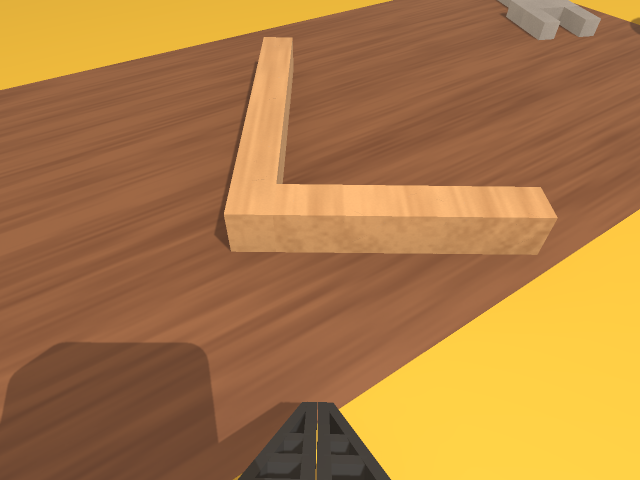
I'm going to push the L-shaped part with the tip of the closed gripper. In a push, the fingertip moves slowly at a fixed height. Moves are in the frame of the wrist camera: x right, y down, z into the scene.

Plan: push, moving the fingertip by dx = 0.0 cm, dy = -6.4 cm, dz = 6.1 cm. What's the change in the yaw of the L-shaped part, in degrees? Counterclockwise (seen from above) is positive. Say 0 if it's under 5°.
0

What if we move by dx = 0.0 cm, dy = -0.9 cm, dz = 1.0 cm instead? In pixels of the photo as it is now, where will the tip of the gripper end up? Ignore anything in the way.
(317, 367)

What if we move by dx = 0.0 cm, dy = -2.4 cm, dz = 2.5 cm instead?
(317, 307)

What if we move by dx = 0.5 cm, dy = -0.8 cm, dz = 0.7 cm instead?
(335, 374)

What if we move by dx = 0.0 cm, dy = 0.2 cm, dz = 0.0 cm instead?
(317, 422)
